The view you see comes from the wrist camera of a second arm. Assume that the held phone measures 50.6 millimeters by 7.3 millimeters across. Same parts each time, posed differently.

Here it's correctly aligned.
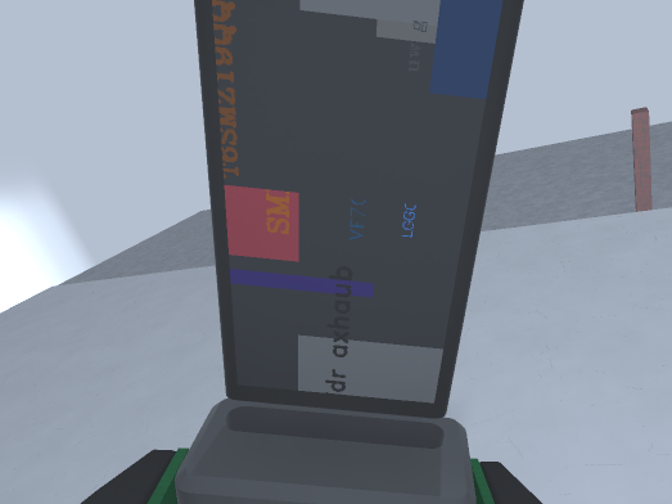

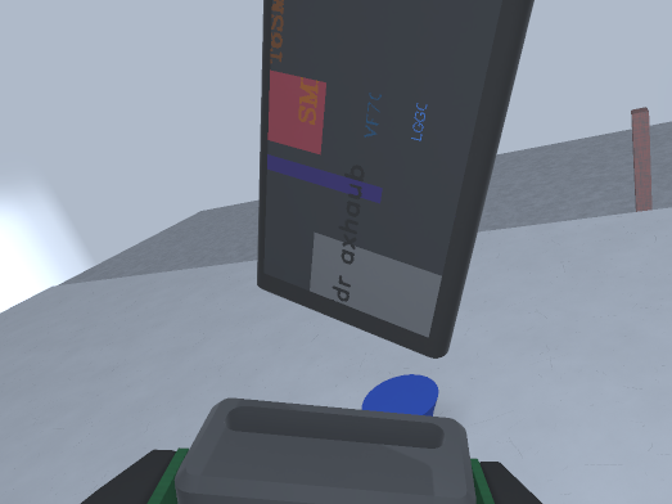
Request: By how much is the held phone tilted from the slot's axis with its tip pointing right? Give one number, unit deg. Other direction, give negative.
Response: -3
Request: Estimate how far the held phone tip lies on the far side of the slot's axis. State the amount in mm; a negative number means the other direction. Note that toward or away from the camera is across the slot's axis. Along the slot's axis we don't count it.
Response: 10.4
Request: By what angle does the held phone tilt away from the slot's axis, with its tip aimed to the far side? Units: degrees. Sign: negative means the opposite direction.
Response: 0
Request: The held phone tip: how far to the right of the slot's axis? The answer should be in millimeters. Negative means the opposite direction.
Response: 1.1
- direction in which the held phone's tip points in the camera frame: [-0.16, 0.87, 0.47]

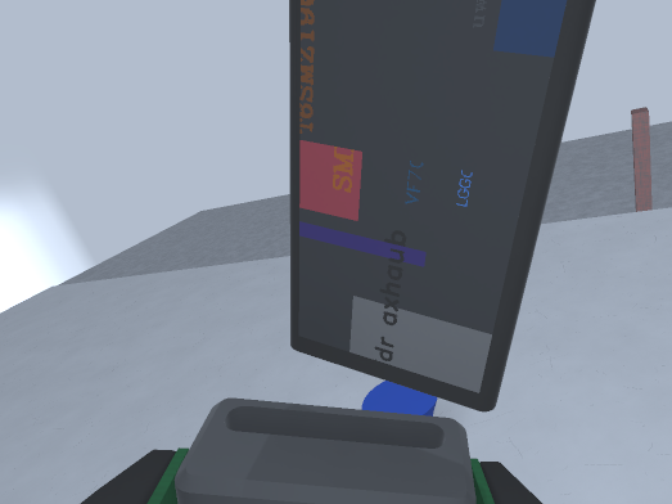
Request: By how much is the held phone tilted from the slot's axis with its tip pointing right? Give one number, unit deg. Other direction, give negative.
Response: 0
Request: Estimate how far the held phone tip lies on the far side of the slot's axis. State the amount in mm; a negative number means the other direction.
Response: 2.9
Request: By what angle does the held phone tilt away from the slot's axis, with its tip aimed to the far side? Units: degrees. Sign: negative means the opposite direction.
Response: 0
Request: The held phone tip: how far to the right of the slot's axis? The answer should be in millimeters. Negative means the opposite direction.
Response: 11.1
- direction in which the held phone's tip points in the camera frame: [-0.10, 0.88, 0.47]

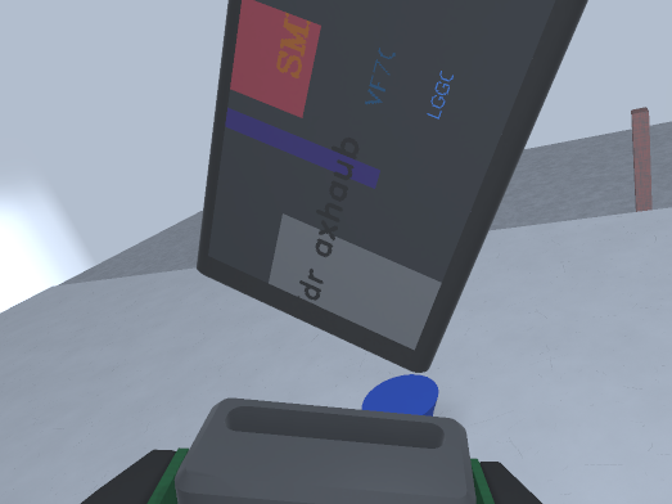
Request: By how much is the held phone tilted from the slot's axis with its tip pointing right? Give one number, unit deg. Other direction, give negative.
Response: -11
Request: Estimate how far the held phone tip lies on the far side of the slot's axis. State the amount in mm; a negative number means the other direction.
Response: -4.9
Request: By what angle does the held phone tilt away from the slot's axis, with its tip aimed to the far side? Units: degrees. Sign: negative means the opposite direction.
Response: 3
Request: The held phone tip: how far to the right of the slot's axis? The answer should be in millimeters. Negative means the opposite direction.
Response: -6.2
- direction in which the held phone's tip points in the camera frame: [-0.30, 0.82, 0.48]

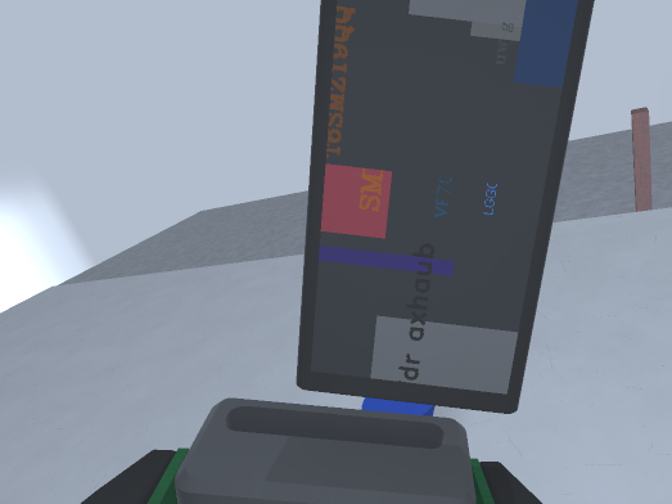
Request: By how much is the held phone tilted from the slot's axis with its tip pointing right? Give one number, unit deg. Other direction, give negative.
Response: -1
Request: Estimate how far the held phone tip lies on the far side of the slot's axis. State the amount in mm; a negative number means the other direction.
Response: -0.3
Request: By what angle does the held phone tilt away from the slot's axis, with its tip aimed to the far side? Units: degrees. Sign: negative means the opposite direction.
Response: -14
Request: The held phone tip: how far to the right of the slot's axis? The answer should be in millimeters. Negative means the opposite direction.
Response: 15.7
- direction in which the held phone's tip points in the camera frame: [-0.11, 0.96, 0.25]

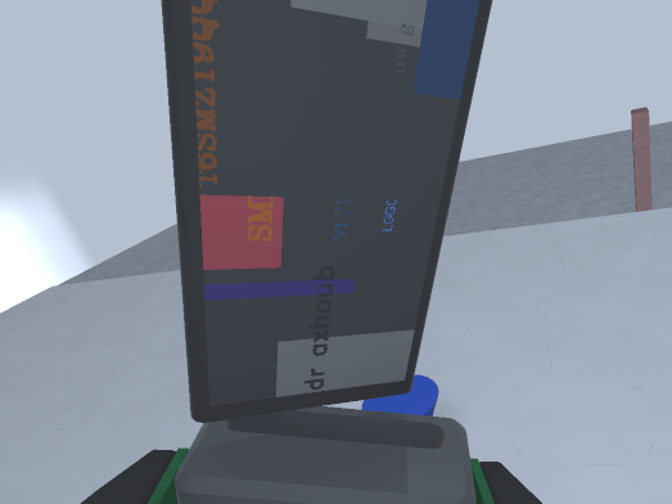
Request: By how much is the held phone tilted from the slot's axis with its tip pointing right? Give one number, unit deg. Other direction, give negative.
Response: -3
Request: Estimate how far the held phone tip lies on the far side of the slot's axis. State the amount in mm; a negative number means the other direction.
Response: 0.7
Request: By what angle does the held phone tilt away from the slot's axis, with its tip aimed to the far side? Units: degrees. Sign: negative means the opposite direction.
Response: 1
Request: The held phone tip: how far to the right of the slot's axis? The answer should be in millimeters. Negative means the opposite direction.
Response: -6.4
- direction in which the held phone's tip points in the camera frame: [-0.15, 0.86, 0.49]
